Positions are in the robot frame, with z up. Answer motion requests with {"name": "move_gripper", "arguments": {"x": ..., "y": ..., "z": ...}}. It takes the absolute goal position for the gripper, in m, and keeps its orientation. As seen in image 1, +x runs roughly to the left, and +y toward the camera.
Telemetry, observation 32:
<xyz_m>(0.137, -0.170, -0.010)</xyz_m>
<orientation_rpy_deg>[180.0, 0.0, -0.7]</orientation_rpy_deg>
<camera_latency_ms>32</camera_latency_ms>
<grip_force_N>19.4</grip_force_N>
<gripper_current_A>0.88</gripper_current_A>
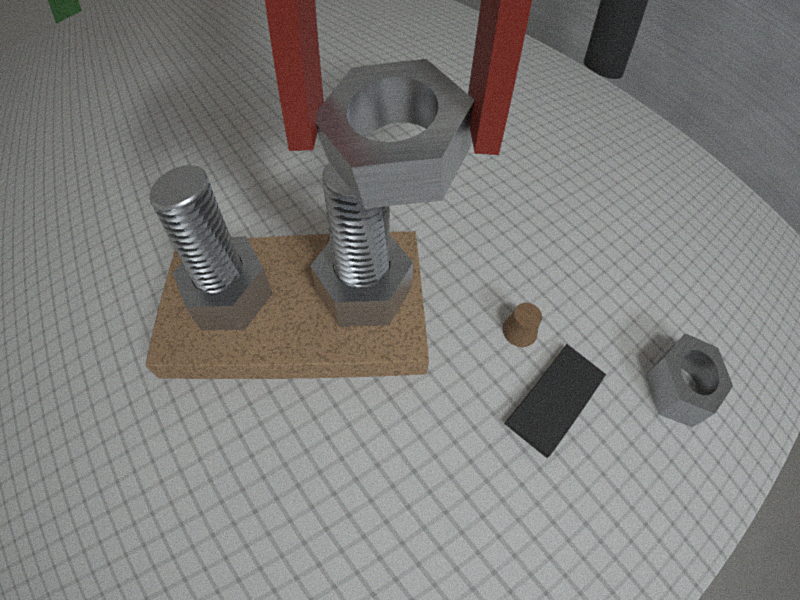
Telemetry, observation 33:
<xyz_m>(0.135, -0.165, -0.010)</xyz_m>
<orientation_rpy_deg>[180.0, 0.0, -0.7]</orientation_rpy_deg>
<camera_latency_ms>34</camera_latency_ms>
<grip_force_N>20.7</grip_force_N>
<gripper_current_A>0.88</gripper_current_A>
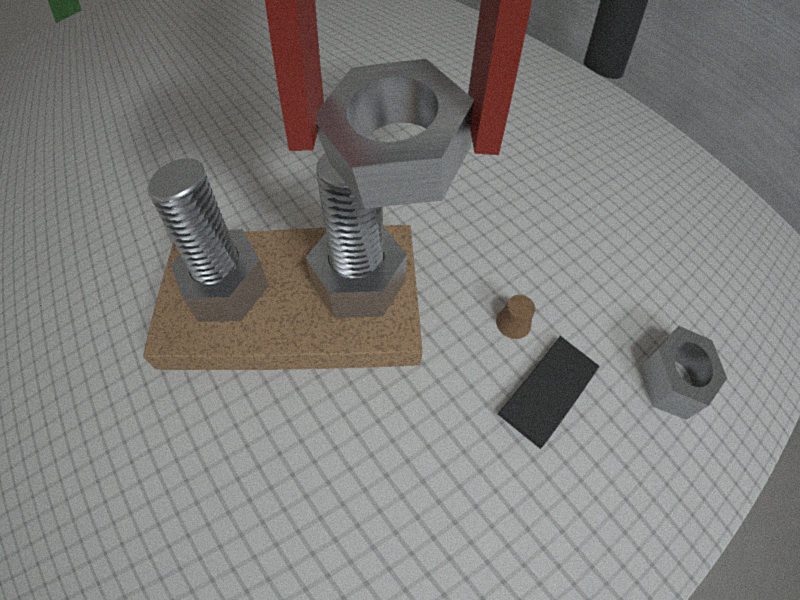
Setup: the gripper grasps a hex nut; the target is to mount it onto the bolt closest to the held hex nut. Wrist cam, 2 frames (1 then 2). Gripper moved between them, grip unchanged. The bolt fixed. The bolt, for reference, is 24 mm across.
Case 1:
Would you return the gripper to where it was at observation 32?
{"name": "move_gripper", "arguments": {"x": 0.137, "y": -0.170, "z": -0.010}}
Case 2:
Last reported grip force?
20.7 N
